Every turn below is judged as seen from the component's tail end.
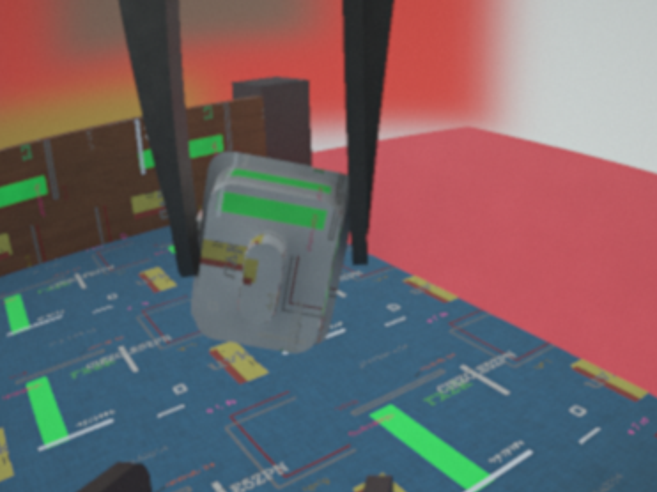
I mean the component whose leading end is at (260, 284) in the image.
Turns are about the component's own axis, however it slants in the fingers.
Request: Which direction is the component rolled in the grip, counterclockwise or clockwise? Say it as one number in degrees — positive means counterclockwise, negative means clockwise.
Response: 15

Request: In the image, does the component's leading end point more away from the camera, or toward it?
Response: Toward
